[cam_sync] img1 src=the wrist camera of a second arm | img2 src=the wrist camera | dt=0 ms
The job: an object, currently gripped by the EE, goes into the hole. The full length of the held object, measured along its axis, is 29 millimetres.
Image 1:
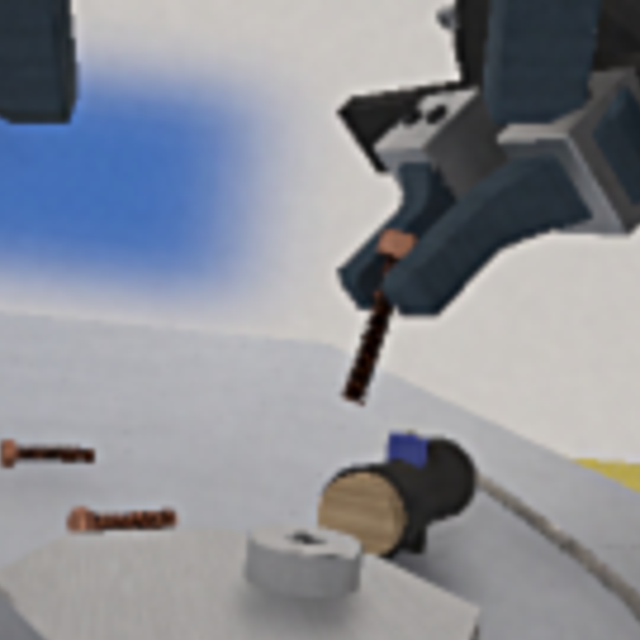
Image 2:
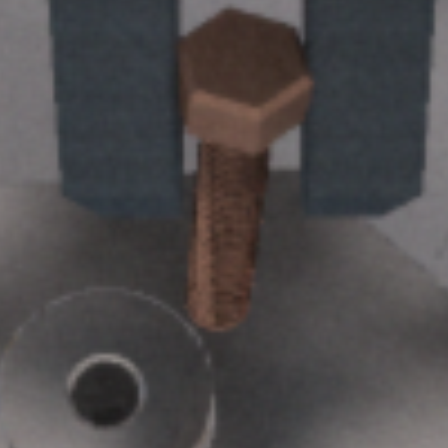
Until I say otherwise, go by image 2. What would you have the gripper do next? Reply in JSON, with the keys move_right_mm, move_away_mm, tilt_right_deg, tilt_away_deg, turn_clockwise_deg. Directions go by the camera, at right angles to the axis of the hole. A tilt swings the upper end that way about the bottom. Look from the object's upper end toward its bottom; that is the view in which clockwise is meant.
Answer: {"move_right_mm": -9.9, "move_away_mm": 0.7, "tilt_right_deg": -3, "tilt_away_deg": -13, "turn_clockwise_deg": 0}

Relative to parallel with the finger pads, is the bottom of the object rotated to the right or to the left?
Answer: Left

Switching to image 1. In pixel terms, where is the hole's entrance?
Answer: [306, 538]

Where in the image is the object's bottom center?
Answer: [351, 401]

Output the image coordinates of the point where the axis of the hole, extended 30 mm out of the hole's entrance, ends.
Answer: [326, 369]

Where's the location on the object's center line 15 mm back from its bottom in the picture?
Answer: [380, 316]

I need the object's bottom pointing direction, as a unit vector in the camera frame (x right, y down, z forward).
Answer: [-0.32, 0.95, 0.01]

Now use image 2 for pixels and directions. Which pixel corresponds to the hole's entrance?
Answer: [105, 392]

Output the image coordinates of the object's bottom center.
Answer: [217, 304]

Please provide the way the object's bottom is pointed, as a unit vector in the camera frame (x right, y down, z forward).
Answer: [-0.07, 0.42, 0.91]

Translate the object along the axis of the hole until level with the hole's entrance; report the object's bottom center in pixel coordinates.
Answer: [211, 393]

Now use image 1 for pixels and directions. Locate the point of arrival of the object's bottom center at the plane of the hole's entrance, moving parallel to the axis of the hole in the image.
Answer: [333, 554]

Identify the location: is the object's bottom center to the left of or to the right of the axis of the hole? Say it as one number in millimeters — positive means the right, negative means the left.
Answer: 5.0

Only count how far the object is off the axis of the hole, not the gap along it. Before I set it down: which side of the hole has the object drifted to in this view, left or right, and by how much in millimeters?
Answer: Right, 5.0 millimeters
